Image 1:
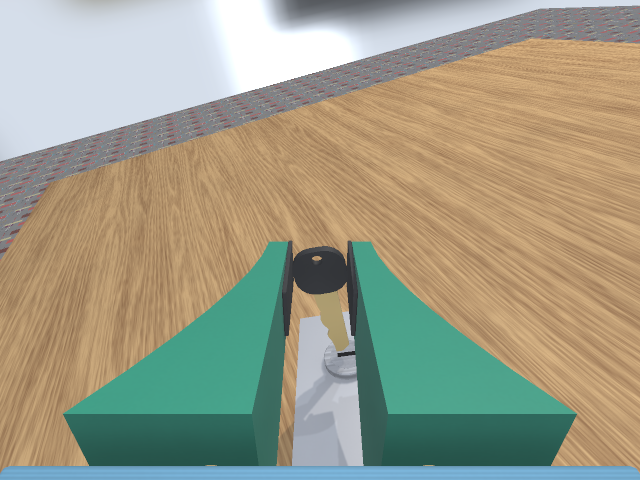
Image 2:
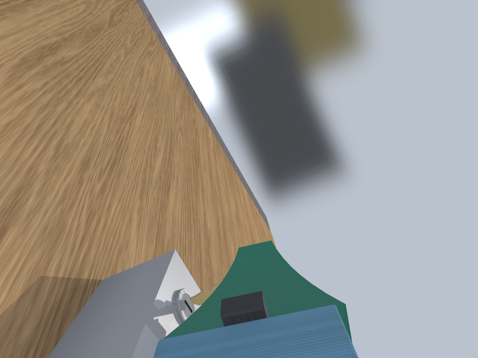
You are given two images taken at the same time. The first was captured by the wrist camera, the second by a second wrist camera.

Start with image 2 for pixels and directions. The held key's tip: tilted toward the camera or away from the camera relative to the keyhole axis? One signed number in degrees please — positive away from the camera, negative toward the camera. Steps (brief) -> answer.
If it were straight, the held key would be seen about 65° from end-on
It's seen about 65° from end-on
Its back end leans 65 - 65 = 0°
So: 0
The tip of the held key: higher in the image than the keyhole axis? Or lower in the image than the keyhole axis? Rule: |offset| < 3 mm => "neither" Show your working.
Tip at (190, 300), keyhole at (188, 306)
Gap along the axis ≈ 3.1 mm
Pushed straight in, it lands at (186, 302)
Its miss has a component of 4.7 px up in the image
Scale that way ≈ 1.93 px/mm
Offset = 4.7 / 1.93 = 2.4 mm
So: neither
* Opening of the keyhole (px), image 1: (348, 353)
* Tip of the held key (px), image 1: (339, 349)
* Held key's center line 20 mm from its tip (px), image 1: (330, 313)
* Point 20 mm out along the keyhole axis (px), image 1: (339, 317)
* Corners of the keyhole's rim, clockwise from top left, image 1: (337, 353), (358, 350), (358, 354), (337, 357)
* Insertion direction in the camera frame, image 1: [0.20, 0.83, 0.53]
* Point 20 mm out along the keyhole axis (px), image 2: (221, 293)
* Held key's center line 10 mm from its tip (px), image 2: (207, 294)
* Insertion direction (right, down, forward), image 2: [-0.90, 0.40, 0.15]
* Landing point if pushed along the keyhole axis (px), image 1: (340, 354)
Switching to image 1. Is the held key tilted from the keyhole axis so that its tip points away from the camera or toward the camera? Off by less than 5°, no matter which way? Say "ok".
ok
